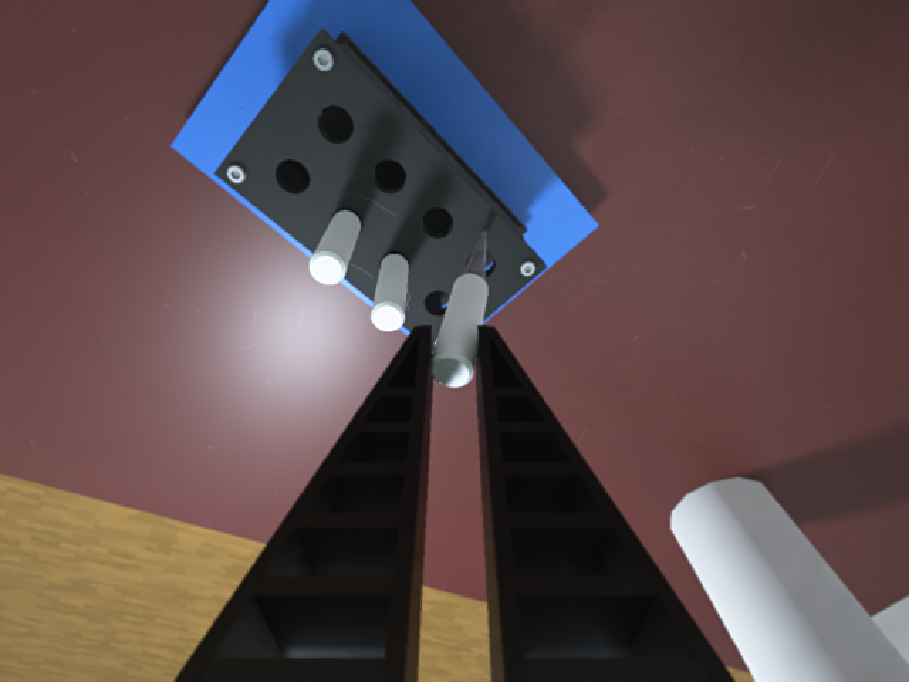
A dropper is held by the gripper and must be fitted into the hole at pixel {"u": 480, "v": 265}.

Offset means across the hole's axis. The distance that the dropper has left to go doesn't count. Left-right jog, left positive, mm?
4 mm

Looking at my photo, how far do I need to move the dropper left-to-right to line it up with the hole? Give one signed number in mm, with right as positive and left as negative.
-4 mm

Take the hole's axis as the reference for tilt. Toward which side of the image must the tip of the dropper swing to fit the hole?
Left

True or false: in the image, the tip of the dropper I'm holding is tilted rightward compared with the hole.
True

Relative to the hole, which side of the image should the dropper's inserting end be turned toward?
Left

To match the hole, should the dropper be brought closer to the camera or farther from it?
Farther
